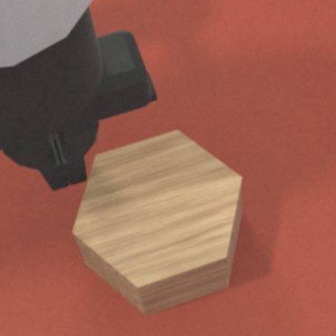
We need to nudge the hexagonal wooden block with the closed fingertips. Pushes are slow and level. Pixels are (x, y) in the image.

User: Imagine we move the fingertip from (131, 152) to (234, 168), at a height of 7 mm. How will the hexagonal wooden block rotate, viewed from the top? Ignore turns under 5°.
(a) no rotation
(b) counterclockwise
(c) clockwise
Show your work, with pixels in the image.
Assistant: In the image, it goes mostly right.
The center of mass is at (162, 221). Projected to the push's height, it's at (164, 231).
The push's line passes above the center of mass.
Pushing right, above the center of mass, turns it clockwise.
Answer: c
